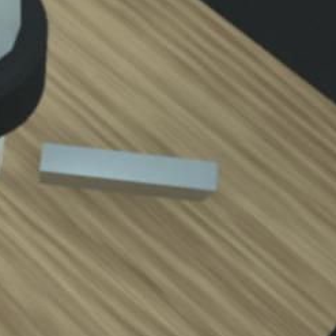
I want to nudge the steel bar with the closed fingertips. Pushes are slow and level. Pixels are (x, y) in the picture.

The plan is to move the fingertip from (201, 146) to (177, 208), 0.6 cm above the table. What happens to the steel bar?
It slides, and turns clockwise by about 30° (seen from above).
